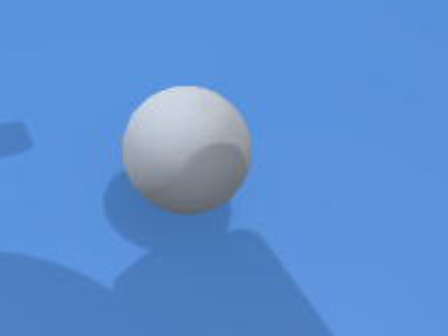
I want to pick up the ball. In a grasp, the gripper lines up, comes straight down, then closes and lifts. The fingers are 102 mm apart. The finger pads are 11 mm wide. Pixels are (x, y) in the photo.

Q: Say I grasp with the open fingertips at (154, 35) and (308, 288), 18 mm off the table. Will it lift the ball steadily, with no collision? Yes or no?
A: Yes
